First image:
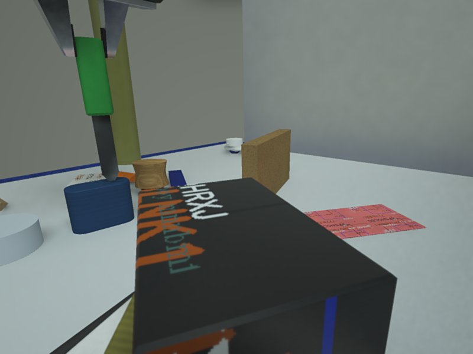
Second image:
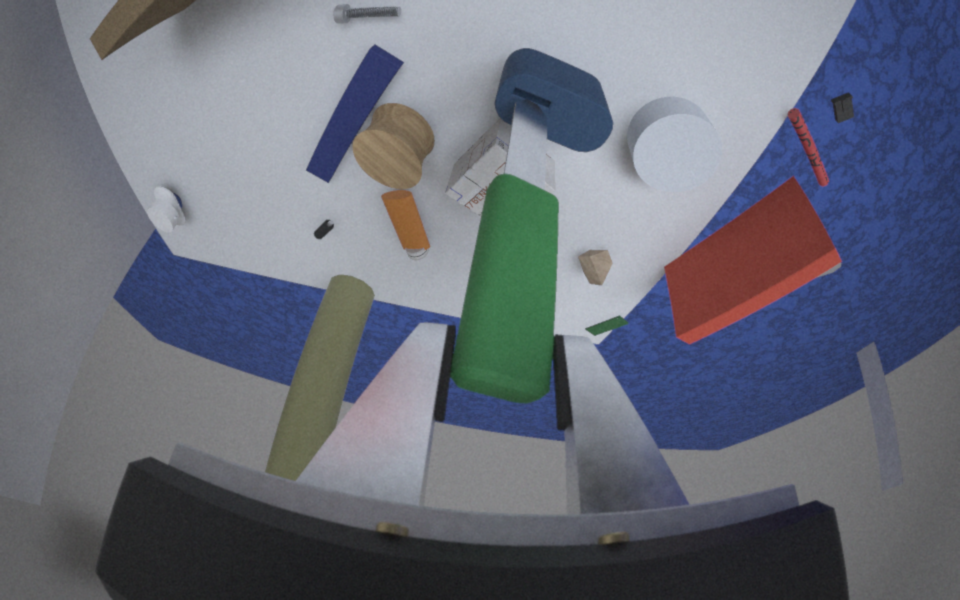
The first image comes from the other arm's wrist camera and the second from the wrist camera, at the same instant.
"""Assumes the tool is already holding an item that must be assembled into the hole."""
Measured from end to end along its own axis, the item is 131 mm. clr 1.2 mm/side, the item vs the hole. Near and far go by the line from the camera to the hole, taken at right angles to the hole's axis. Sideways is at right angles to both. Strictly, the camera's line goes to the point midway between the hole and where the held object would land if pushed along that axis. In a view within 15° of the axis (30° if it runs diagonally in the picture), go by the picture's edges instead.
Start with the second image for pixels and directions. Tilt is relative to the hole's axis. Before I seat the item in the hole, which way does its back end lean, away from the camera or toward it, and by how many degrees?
Away from the camera, by 2.9 degrees.
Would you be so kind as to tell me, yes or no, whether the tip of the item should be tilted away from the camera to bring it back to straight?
Yes
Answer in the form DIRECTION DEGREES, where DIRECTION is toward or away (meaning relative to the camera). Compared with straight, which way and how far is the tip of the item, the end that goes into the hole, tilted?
toward 2.9
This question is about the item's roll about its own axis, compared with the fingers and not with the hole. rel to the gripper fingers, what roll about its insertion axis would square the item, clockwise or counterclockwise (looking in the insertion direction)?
counterclockwise
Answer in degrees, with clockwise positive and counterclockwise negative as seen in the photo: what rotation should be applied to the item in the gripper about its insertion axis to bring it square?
-21.5°
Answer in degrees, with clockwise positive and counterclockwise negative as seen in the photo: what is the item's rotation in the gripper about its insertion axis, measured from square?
+21.5°
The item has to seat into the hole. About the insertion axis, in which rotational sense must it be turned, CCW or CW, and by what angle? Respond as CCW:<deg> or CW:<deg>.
CCW:6.5
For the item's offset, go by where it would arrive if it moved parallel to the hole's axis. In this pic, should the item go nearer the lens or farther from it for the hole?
Nearer
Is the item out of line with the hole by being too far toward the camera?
No
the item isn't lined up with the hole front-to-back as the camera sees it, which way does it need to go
forward, toward the camera
